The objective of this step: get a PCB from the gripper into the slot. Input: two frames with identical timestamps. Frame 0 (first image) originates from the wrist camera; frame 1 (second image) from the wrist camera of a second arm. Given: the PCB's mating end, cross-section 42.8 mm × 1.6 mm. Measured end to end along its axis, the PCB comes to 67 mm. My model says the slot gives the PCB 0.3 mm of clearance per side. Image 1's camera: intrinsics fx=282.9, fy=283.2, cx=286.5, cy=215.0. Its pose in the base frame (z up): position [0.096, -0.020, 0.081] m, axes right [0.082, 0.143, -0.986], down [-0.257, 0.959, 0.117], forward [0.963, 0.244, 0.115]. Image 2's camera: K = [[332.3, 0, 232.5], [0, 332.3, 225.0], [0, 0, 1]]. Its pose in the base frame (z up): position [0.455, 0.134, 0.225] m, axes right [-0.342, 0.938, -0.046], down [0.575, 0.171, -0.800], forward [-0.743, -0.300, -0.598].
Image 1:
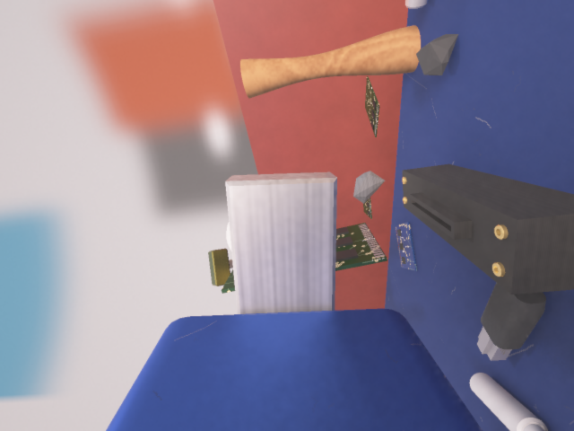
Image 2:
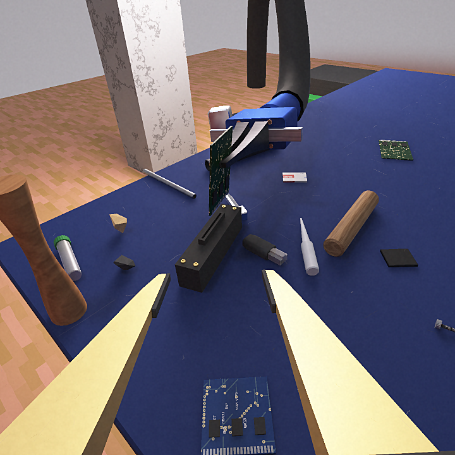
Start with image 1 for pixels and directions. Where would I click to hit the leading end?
[374, 238]
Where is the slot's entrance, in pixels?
[427, 212]
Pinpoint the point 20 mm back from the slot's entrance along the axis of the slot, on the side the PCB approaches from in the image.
[381, 218]
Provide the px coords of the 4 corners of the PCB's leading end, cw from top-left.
[365, 222], [386, 256], [387, 260], [366, 225]
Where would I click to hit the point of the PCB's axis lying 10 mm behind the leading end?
[352, 243]
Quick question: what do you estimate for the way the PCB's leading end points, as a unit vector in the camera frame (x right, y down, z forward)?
[0.96, -0.22, -0.14]
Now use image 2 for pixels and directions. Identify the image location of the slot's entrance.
[211, 225]
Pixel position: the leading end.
[219, 203]
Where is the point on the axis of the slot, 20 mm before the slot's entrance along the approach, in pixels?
[210, 208]
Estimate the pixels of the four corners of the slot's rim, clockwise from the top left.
[219, 212], [221, 213], [203, 238], [201, 238]
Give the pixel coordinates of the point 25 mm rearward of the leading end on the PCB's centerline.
[220, 180]
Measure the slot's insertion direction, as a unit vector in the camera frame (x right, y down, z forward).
[0.05, 0.80, 0.60]
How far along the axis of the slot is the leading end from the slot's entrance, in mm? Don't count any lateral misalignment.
24 mm
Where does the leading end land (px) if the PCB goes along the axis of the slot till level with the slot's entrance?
[221, 224]
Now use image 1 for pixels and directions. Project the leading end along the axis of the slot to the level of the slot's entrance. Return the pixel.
[431, 232]
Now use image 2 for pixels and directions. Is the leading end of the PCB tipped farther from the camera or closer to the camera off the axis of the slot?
Farther
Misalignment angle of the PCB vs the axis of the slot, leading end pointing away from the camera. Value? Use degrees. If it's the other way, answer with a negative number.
3
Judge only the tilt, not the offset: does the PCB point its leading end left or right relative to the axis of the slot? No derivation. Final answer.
Left
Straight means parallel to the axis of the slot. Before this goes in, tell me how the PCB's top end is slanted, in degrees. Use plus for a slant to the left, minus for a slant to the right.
-6°
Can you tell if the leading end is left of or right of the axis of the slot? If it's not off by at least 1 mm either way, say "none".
Right
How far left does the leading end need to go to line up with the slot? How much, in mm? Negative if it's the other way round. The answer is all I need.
9
